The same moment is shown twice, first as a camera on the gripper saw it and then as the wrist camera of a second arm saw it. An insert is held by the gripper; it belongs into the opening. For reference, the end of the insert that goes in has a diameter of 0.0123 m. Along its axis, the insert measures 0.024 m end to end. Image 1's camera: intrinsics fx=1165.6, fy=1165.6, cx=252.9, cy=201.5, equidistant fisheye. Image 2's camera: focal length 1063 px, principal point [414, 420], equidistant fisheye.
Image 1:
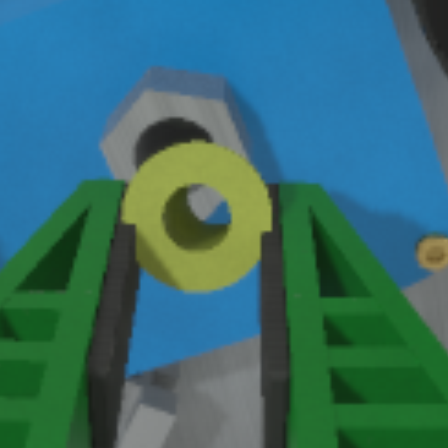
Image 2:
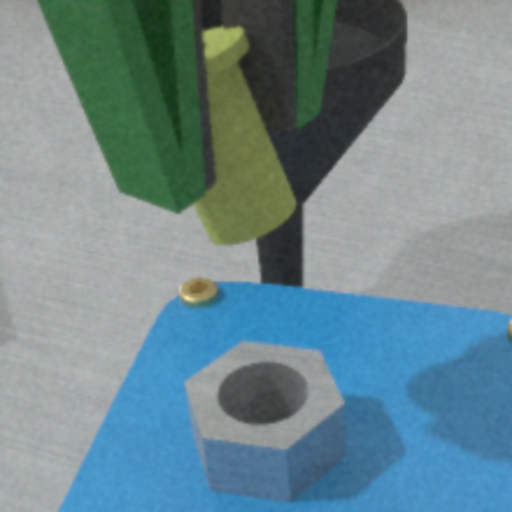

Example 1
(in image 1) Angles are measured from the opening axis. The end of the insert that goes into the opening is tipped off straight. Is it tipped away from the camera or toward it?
away

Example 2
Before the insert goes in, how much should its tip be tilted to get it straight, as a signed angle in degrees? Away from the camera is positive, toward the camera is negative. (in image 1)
-19.3°

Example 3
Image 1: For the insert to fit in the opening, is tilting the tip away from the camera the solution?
No

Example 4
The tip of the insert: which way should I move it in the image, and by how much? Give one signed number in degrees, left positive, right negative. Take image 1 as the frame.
6.1°

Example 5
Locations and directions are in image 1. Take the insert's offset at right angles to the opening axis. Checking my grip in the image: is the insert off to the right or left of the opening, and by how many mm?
Right, 6 mm

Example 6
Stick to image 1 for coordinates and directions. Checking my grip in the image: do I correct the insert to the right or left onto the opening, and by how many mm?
Left, 6 mm

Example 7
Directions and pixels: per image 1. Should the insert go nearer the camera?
No

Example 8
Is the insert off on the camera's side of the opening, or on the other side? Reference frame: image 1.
the camera's side
